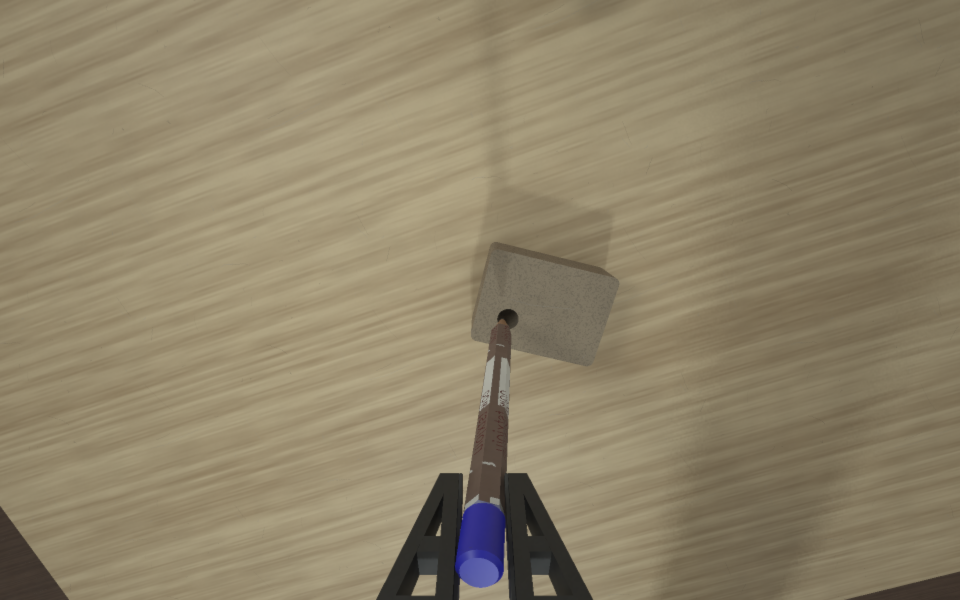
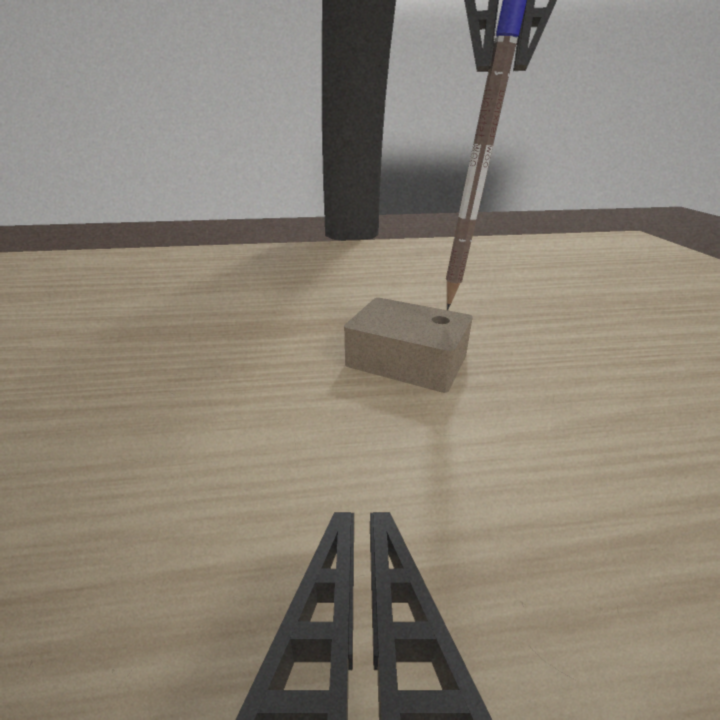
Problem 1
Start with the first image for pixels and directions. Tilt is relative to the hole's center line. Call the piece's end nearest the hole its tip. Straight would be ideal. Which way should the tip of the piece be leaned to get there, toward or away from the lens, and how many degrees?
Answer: Away from the lens, 2.1°

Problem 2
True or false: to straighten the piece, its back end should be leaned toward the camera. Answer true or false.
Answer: true

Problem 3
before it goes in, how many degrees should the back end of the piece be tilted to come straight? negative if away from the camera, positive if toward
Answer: +2.1°

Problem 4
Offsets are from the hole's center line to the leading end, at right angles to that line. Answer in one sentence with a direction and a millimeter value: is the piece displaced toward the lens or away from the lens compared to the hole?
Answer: It is displaced 3.6 mm toward the lens.

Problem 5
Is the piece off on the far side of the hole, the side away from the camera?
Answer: No

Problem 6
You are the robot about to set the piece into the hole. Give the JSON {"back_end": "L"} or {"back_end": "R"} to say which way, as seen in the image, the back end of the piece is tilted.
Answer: {"back_end": "L"}

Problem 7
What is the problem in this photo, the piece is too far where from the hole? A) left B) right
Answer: A

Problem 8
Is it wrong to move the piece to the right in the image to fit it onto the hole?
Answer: No

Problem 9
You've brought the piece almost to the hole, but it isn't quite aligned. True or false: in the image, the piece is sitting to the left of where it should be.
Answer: True
